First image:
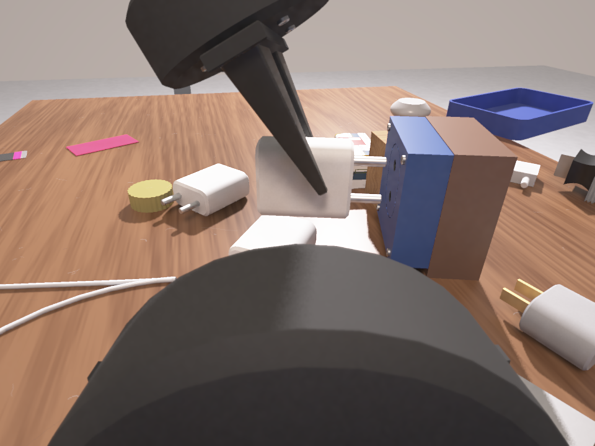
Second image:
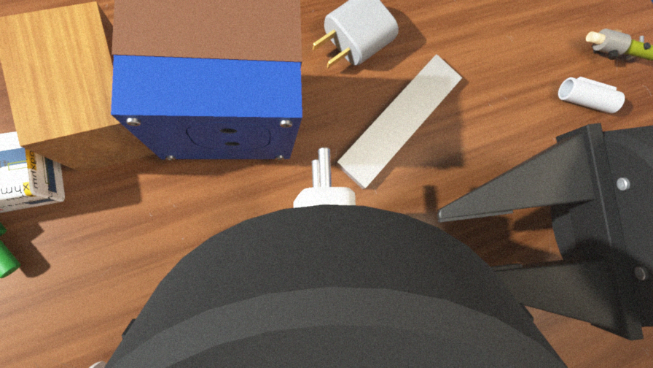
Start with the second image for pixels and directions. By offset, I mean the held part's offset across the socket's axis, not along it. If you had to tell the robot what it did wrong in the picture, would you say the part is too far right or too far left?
I'd say it's too far right.
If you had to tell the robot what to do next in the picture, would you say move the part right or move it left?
I'd say move it left.
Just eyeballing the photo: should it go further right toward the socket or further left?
It should go further left.
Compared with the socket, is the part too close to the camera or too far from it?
Too close
